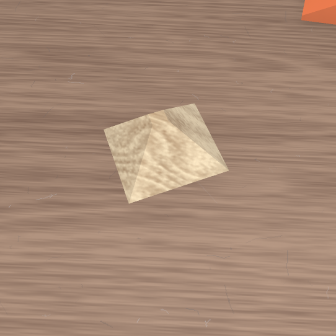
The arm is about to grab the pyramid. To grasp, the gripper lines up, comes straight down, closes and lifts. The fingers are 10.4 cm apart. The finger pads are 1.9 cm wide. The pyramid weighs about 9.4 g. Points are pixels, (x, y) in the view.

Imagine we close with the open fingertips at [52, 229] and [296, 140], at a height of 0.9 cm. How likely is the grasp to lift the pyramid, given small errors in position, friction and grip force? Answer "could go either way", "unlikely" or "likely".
unlikely
